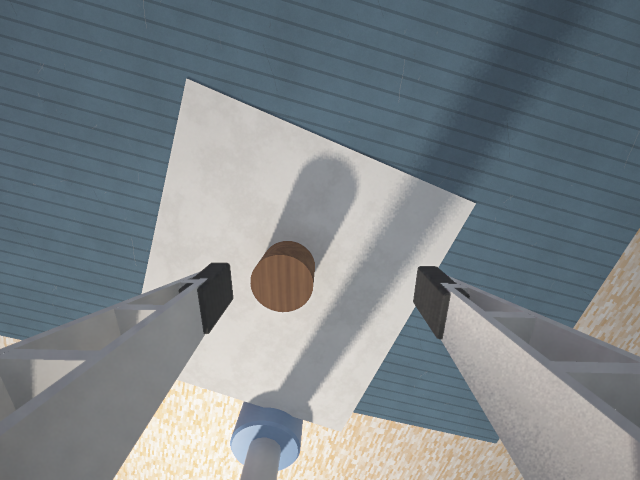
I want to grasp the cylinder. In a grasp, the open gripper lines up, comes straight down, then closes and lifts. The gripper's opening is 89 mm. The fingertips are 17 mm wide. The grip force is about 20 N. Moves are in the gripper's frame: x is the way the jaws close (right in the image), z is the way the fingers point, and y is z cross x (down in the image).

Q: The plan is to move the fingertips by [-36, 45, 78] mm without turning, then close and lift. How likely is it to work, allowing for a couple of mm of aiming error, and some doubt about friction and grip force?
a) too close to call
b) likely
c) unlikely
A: c

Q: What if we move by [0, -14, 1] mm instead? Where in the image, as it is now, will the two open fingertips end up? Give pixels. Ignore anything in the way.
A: [230, 254] and [417, 257]

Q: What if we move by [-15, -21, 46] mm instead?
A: [232, 219] and [369, 221]

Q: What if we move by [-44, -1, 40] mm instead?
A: [187, 252] and [324, 254]

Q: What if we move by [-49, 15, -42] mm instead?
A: [49, 373] and [307, 379]
